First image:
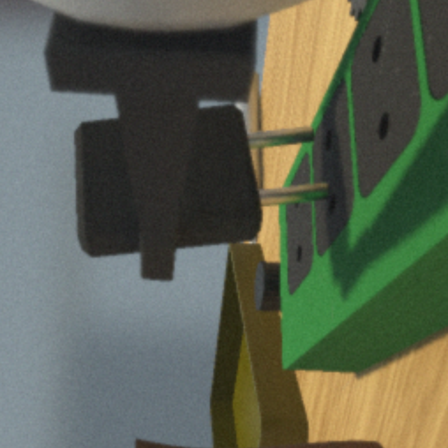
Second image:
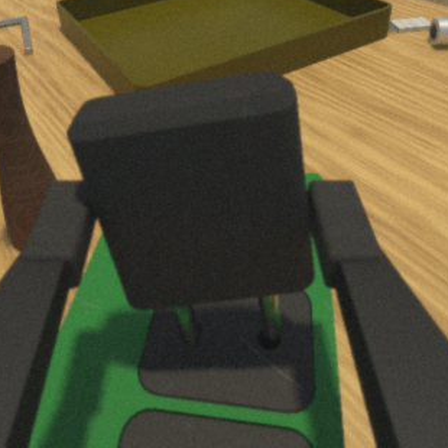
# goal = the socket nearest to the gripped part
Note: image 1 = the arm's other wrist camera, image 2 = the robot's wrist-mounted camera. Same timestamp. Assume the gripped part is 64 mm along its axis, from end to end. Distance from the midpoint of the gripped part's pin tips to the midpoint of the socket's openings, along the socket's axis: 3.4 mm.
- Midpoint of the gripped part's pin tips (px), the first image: [320, 161]
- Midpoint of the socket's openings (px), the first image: [330, 171]
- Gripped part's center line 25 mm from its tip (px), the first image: [223, 172]
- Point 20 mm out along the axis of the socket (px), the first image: [254, 169]
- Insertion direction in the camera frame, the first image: [1.00, 0.04, -0.06]
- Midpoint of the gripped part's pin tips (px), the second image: [232, 336]
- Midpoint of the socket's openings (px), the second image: [229, 334]
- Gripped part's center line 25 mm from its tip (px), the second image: [215, 259]
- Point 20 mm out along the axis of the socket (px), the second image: [226, 280]
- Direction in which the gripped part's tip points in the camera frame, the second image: [0.18, 0.87, 0.46]
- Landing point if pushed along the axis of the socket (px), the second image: [233, 345]
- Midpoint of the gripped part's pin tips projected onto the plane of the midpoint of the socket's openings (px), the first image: [333, 162]

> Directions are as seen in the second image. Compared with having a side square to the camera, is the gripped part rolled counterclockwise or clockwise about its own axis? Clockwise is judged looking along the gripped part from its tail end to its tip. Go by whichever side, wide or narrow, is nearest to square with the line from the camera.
Clockwise

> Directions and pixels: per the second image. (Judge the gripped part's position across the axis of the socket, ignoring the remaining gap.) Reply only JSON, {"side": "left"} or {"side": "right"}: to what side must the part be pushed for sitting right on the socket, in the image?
{"side": "left"}

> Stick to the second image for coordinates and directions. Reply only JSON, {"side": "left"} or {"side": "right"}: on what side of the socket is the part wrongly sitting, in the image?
{"side": "right"}

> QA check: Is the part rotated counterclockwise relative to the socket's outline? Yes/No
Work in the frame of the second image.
Yes

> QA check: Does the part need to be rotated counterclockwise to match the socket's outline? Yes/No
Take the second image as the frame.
No

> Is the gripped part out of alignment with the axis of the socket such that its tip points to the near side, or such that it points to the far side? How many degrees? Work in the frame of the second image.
4° to the near side

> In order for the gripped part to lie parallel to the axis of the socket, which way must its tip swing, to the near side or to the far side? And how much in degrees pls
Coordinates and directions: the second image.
4° to the far side

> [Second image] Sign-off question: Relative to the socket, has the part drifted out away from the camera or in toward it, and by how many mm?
In toward the camera, 2.7 mm

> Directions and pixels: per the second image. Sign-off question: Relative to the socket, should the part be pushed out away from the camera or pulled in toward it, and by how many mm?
Out away from the camera, 2.7 mm

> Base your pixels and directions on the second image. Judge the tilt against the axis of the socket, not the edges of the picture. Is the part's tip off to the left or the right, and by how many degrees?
The right, 7°

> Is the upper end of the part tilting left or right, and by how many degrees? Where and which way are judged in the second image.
Left, 7 degrees

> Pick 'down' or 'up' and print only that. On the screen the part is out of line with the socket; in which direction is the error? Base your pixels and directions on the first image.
up

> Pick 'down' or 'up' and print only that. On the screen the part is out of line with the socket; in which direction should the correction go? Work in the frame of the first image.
down
